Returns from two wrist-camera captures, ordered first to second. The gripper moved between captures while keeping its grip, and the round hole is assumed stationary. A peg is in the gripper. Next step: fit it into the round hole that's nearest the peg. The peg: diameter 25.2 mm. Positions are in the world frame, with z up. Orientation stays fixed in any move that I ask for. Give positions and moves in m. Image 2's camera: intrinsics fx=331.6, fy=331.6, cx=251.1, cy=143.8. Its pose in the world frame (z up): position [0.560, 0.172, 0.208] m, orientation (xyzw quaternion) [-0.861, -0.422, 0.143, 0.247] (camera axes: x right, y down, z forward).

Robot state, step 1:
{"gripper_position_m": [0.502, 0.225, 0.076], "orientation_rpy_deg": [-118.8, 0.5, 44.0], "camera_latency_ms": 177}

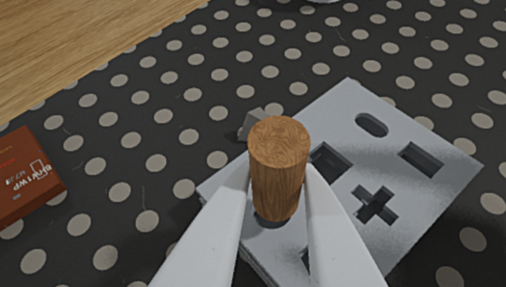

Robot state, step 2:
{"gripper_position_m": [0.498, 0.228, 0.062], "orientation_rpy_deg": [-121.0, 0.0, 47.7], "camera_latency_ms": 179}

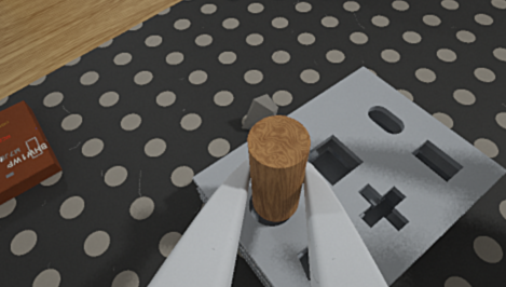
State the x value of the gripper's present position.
0.498
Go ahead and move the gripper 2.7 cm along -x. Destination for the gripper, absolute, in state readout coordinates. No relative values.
[0.471, 0.228, 0.062]
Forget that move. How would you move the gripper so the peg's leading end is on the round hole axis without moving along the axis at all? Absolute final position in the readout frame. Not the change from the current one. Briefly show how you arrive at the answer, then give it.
Now at [0.498, 0.228, 0.062]
Move by [-0.002, -0.002, 0.000]
x: 0.498 - 0.002 = 0.496
y: 0.228 - 0.002 = 0.226
z: 0.062 + 0.000 = 0.062
=> [0.496, 0.226, 0.062]
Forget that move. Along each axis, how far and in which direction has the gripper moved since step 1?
[-0.004, 0.003, -0.014]
